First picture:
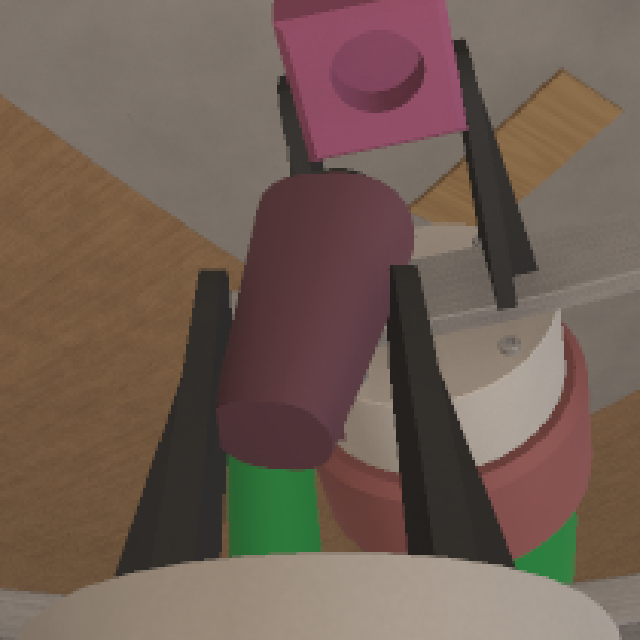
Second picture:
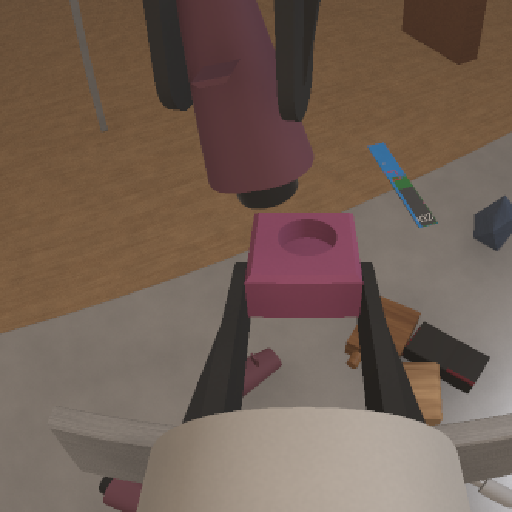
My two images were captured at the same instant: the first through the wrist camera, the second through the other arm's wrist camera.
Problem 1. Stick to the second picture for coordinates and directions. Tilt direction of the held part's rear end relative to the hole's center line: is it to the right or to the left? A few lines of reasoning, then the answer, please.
Tip at (268, 192)
30 mm back along its center line: (236, 81)
If it were straight, that would be at (264, 80)
The difference has a component of 28.0 px to the left
At about 4.39 px/mm, that's 28.0 / 4.39 = 6.4 mm
Its rear end leans asin(6.4 / 30) = 12° that way, so its tip points to the right
Answer: left

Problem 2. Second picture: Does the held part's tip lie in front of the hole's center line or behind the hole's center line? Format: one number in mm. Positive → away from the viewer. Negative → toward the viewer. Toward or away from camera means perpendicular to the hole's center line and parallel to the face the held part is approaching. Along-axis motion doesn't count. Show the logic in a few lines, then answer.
The second picture: tip at (268, 192), hole at (307, 236)
The first picture: tip at (343, 202), hole at (377, 72)
Let g be the gap along the axis, d the offset away from the second picture's camera, and s the offset to the right in the second picture
s ≈ -10.2 mm
In the second picture it looks 11.1 mm out along the axis: 0.77 g + 0.63 d + 0.03 s = 11.1
In the first picture it looks 21.3 mm out along the axis: 0.5 g - 0.87 d - 0.07 s = 21.3
Solving: g = 23.2 mm, d = -10.3 mm
Answer: -10.3

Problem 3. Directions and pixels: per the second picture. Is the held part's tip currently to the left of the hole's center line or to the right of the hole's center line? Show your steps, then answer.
Tip at (268, 192), hole at (307, 236)
Gap along the axis ≈ 23.3 mm
Pushed straight in, it lands at (271, 260)
Its miss has a component of 35.8 px to the left
Scale that way ≈ 3.49 px/mm
Offset = 35.8 / 3.49 = 10.3 mm
Answer: left

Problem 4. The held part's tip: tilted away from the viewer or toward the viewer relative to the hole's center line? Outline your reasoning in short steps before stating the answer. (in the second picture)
If it were straight, the held part would be seen about 56° from end-on
It's seen about 60° from end-on
Its rear end leans 60 - 56 = 4° away from the viewer, so its tip points toward the viewer
Answer: toward
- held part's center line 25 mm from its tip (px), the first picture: (314, 299)
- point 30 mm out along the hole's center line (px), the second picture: (307, 148)
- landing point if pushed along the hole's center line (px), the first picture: (337, 130)
